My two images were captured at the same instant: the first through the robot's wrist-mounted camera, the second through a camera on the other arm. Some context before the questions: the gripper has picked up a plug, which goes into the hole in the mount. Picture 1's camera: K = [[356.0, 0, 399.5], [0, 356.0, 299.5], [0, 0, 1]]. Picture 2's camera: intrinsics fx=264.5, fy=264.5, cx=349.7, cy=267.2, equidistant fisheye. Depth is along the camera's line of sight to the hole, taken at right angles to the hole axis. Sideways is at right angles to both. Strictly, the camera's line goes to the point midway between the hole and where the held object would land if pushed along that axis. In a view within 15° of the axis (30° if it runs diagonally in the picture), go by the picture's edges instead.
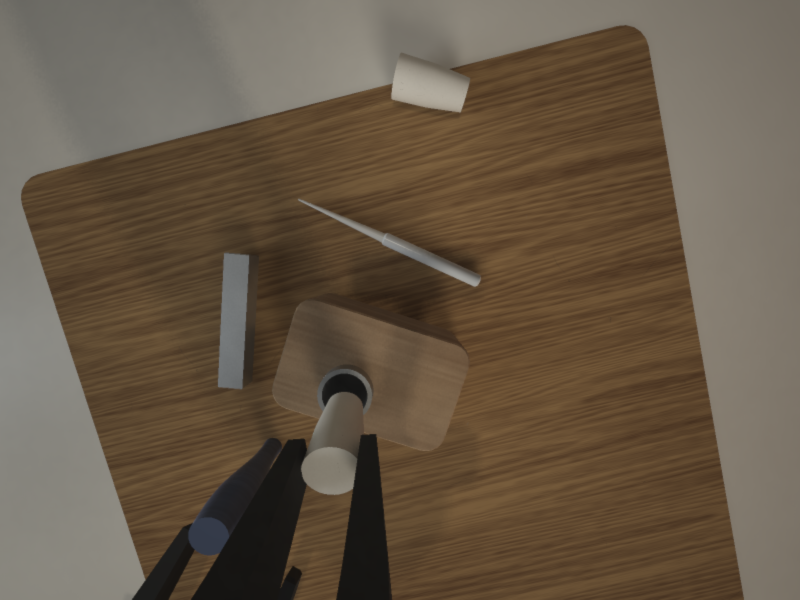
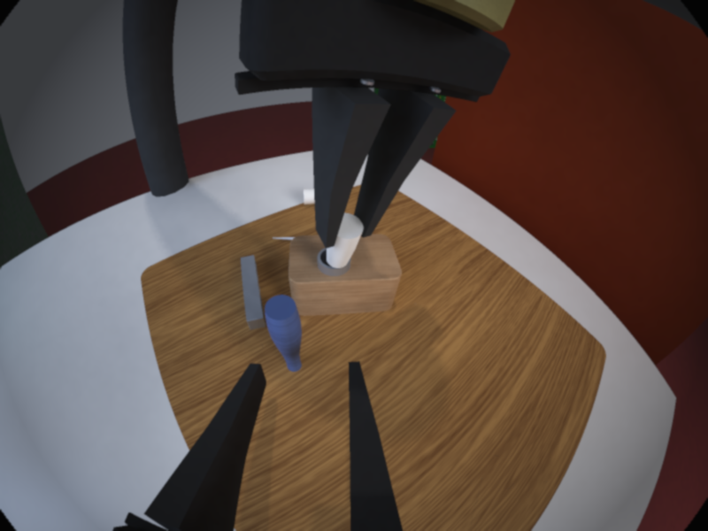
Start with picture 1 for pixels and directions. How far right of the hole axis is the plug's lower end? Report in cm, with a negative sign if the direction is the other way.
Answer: +0.23
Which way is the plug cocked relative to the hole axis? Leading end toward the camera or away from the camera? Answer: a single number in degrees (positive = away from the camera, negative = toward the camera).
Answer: -13
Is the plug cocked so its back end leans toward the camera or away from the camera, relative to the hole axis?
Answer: away
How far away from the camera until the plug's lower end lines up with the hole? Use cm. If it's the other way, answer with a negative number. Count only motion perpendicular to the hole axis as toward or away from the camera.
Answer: -0.42
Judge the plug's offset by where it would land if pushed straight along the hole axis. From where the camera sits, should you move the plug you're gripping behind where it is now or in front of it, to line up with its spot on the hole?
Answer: In front
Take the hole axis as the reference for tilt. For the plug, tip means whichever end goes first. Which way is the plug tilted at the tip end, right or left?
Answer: Left
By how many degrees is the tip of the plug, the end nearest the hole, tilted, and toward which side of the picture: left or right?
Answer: 6° to the left
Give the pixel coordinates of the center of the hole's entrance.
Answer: (344, 395)
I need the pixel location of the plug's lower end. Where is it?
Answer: (345, 407)
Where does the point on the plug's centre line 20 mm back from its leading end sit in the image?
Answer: (338, 436)
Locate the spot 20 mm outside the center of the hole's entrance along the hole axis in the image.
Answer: (337, 412)
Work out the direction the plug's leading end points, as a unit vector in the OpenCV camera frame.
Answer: [-0.02, -0.33, 0.94]
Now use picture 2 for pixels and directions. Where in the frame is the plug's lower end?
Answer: (337, 258)
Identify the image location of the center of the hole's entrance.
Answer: (334, 257)
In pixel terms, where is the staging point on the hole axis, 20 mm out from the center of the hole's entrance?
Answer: (335, 236)
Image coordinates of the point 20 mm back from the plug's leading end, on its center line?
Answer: (341, 242)
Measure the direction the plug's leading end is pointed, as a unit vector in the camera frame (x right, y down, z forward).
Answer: [-0.19, 0.53, 0.83]
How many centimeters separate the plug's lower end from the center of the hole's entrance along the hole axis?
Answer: 0.22 cm
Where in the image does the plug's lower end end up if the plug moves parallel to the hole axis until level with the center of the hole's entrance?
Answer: (337, 260)
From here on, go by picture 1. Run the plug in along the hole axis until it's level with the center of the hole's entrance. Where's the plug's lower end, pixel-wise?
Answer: (345, 405)
